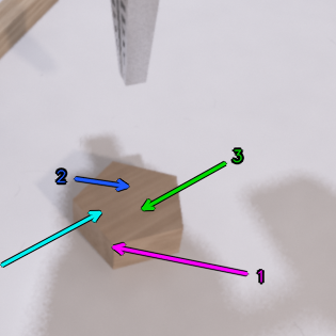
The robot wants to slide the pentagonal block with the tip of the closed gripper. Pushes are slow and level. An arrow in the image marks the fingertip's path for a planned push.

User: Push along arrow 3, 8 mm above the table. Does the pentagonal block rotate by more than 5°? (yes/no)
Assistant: no
